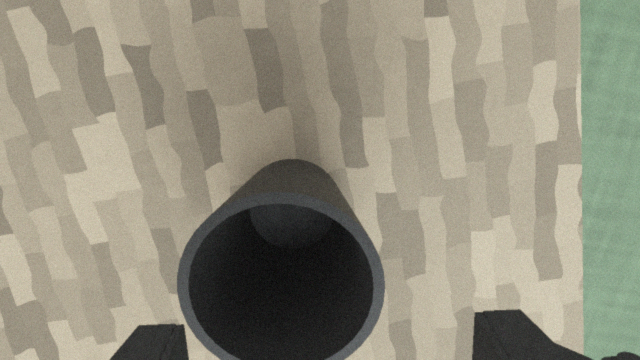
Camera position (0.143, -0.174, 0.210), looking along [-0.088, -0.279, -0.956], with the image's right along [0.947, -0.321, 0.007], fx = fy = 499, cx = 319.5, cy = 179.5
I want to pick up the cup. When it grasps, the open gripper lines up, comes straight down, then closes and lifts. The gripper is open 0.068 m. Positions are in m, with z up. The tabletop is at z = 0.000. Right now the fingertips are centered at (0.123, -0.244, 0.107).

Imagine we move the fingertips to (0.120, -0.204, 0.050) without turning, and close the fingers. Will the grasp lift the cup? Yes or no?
No
